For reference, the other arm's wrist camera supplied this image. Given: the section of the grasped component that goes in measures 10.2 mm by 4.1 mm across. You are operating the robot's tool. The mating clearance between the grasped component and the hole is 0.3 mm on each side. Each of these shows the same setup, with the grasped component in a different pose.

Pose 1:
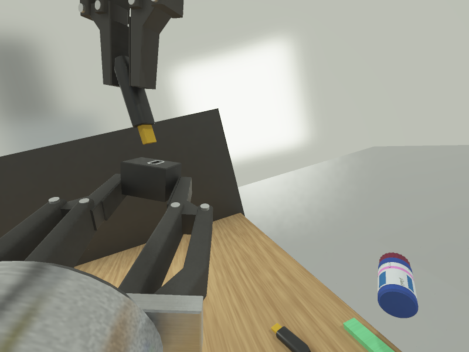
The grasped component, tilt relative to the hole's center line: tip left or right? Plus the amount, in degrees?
18 deg right
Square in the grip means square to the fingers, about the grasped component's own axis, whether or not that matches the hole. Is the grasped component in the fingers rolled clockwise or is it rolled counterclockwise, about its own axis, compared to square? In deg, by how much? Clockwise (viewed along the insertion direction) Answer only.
14 deg counterclockwise
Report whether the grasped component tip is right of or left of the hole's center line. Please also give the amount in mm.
4 mm left
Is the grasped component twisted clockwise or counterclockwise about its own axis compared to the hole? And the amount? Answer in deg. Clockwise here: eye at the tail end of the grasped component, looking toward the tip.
1 deg clockwise
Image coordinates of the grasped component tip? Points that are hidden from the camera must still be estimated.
(150, 143)

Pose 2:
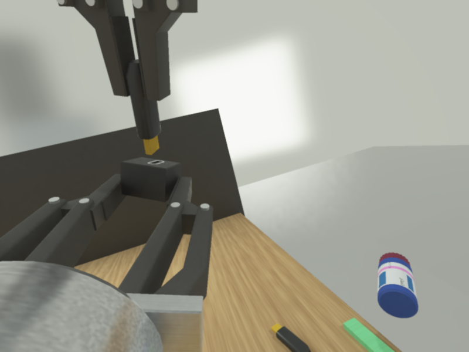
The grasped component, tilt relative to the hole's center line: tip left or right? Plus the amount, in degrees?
9 deg right
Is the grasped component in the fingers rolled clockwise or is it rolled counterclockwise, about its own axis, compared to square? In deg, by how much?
0 deg
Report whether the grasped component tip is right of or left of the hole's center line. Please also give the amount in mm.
2 mm left
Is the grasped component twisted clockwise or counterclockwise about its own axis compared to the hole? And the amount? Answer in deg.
0 deg
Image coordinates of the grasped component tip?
(152, 151)

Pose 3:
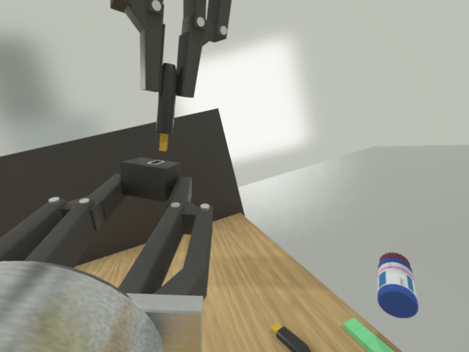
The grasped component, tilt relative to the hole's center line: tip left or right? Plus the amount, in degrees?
2 deg left
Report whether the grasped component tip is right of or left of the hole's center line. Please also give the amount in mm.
4 mm right
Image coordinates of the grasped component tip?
(163, 150)

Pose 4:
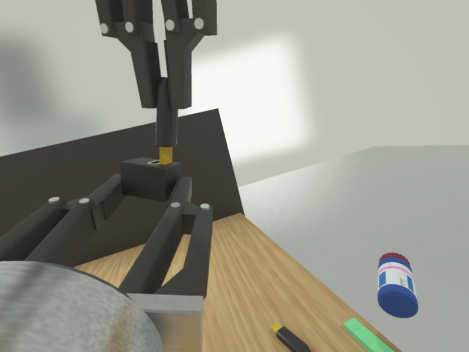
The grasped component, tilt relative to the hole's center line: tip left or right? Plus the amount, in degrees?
0 deg
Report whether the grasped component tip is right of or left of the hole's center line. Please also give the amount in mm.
6 mm right
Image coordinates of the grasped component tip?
(165, 163)

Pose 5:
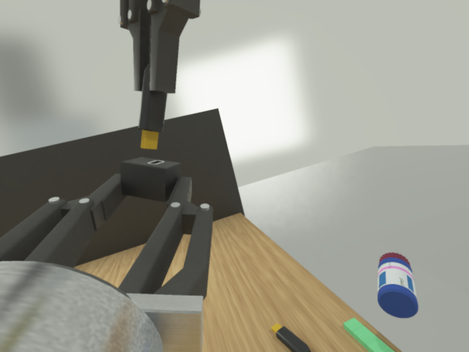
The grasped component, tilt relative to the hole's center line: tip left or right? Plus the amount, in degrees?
5 deg left
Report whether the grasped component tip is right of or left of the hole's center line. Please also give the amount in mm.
5 mm left
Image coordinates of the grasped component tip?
(148, 148)

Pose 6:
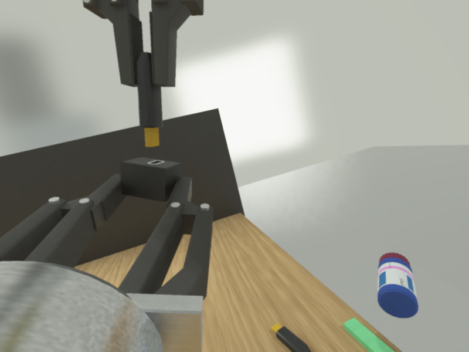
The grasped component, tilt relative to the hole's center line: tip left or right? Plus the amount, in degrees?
4 deg right
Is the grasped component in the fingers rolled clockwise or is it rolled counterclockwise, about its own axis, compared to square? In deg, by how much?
4 deg clockwise
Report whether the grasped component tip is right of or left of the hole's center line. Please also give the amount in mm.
2 mm left
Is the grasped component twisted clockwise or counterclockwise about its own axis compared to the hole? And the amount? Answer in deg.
1 deg counterclockwise
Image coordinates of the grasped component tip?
(152, 146)

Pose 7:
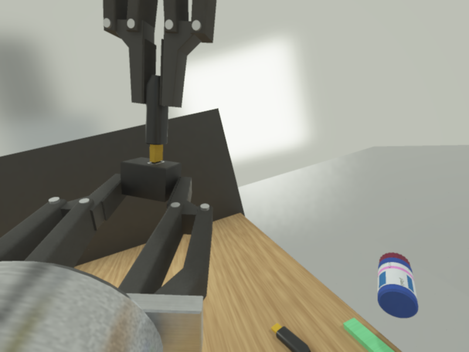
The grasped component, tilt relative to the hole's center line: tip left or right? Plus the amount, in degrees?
0 deg
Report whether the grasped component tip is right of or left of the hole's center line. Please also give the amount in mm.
0 mm
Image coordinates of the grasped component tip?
(156, 161)

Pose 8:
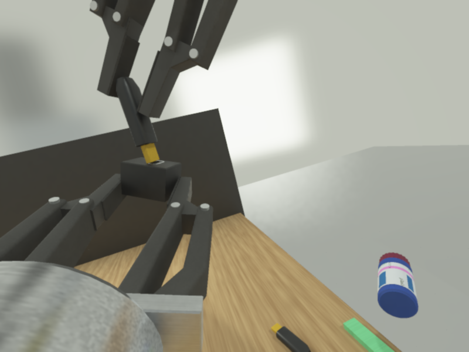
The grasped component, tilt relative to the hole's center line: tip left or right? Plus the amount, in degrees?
20 deg right
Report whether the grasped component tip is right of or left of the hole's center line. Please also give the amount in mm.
2 mm left
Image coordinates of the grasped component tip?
(153, 161)
